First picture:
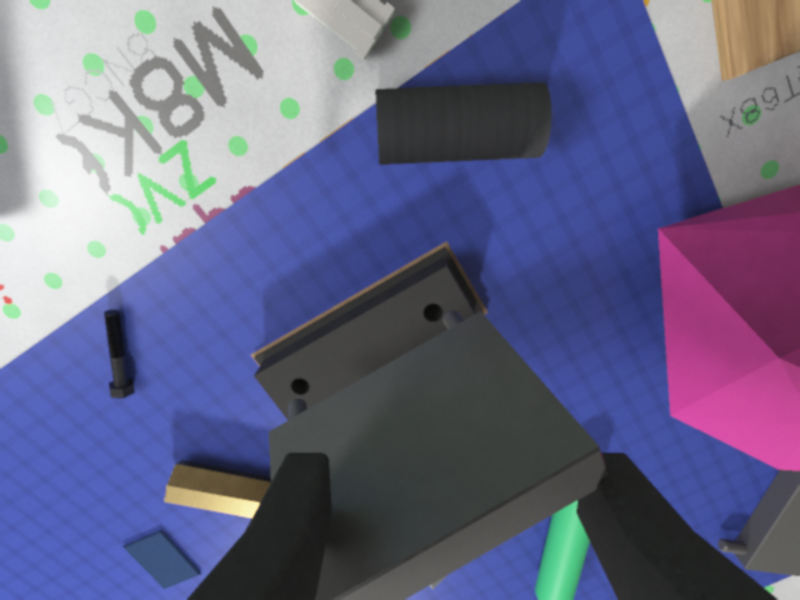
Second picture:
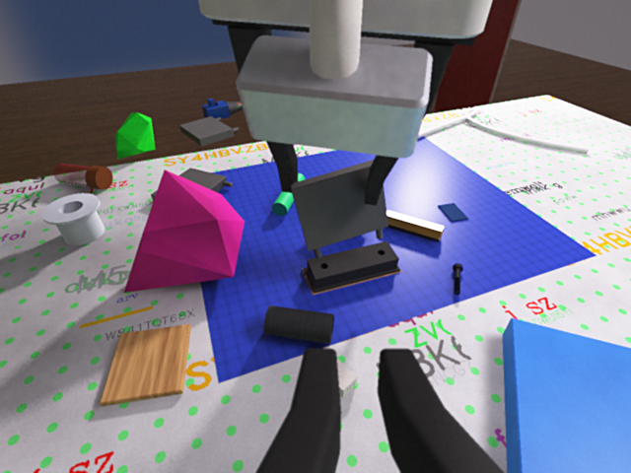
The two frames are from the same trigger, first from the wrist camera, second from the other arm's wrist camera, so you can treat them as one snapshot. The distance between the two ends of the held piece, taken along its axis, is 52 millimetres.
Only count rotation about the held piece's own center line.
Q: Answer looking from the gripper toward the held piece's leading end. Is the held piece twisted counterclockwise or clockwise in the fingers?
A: Counterclockwise
